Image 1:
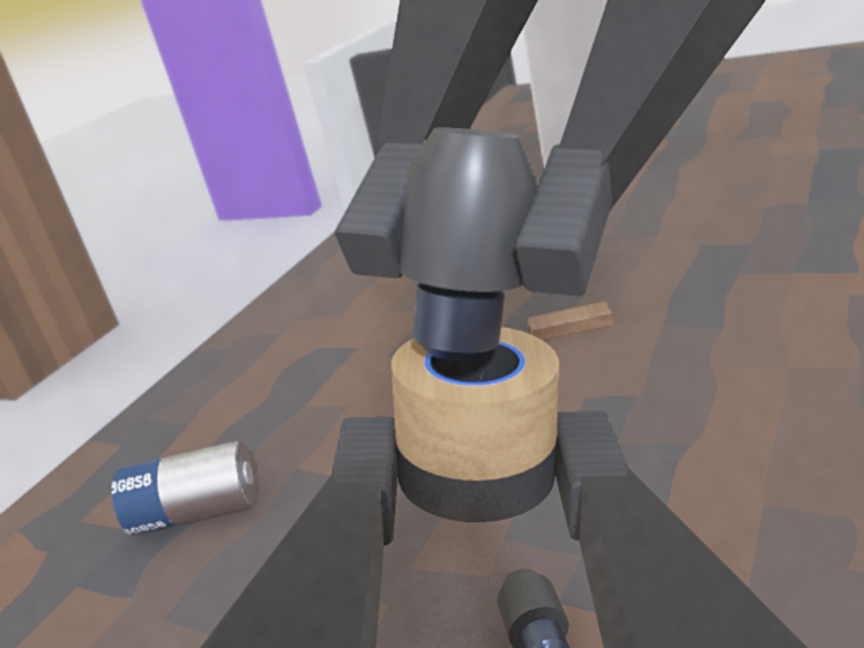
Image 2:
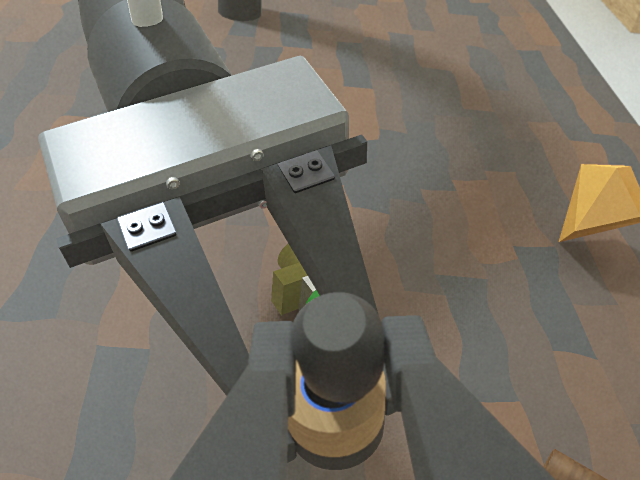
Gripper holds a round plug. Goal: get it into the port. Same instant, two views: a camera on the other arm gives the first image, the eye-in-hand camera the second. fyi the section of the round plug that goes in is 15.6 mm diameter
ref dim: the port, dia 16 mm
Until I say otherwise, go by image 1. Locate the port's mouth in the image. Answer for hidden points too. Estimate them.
[474, 360]
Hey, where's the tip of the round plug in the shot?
[454, 350]
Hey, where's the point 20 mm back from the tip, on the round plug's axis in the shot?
[465, 241]
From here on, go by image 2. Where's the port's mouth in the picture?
[332, 382]
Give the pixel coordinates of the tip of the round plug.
[345, 379]
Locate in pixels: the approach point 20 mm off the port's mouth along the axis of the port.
[328, 342]
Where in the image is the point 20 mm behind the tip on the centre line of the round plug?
[340, 351]
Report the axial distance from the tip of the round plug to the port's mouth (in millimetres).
1.4
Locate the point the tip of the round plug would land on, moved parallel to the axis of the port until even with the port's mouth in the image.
[345, 381]
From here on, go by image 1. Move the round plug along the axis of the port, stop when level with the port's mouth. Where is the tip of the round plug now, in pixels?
[454, 357]
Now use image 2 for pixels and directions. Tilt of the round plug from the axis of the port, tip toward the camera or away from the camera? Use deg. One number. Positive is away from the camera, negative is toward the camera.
11
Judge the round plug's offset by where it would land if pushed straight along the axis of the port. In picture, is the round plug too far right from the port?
Yes
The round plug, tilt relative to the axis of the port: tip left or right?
right
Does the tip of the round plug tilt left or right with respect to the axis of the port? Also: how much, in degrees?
3 deg right
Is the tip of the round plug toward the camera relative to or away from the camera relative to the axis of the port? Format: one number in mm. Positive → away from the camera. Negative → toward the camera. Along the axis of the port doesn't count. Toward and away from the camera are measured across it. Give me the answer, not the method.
0.0
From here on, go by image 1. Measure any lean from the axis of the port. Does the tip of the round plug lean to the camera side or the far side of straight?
It leans to the camera side, by 9°.
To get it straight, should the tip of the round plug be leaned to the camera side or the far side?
Lean it 9° to the far side.
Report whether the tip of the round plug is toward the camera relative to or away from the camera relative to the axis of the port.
away
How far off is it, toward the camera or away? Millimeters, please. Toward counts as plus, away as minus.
-1.4 mm
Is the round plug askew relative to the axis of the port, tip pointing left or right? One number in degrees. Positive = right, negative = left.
-7
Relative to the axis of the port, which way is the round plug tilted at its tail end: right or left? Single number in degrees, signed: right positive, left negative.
7
